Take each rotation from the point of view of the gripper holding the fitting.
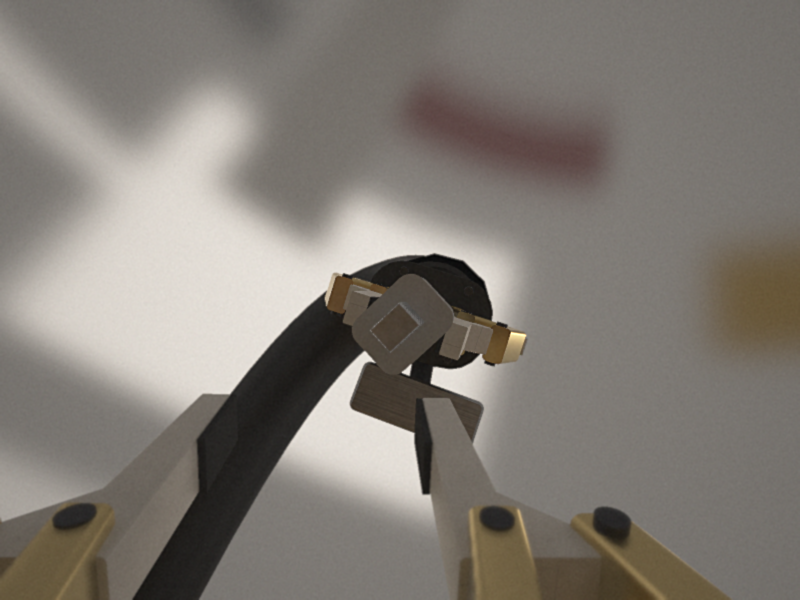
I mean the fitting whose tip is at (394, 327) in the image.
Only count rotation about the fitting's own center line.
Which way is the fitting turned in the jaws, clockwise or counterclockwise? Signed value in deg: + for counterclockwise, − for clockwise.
30
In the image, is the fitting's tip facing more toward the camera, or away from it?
Toward
